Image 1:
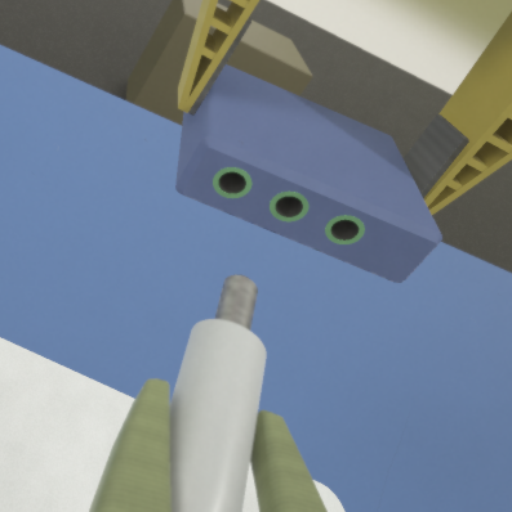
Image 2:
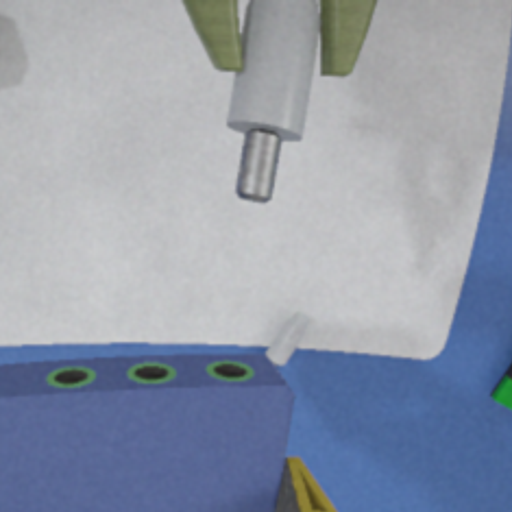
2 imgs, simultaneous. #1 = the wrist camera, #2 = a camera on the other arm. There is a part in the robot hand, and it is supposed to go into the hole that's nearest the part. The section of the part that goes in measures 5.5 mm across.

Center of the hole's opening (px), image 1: (232, 182)
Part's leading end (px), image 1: (241, 282)
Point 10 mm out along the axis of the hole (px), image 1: (233, 215)
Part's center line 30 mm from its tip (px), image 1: (194, 494)
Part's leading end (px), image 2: (252, 200)
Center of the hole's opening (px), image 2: (230, 370)
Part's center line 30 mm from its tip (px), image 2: (282, 21)
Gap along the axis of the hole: 29.7 mm
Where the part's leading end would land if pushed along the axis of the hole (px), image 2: (239, 379)
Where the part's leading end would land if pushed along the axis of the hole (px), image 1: (236, 169)

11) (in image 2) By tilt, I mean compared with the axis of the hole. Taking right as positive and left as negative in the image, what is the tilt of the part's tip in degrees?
-7°

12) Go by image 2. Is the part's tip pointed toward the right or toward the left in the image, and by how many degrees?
Toward the left, 7°

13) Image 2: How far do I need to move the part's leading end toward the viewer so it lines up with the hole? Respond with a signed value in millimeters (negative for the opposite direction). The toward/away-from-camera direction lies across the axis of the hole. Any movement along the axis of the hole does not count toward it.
-3.2

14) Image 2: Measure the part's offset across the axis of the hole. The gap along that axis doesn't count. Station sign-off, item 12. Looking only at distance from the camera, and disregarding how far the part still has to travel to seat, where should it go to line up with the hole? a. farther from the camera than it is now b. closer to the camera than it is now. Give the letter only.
a

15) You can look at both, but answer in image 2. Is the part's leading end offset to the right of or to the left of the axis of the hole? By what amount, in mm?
Right, 1.6 mm

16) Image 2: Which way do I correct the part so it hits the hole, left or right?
left

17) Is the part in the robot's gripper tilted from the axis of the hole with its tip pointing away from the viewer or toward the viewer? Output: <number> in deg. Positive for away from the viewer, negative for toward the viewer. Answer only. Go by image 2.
-11

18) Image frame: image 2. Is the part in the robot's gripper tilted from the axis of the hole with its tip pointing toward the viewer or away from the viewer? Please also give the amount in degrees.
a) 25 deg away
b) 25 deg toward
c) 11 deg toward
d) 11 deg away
c

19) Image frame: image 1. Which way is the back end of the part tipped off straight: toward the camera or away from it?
The back end is tipped away from the camera.

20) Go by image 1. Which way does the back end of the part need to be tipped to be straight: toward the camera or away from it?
The back end needs to be tipped toward the camera.
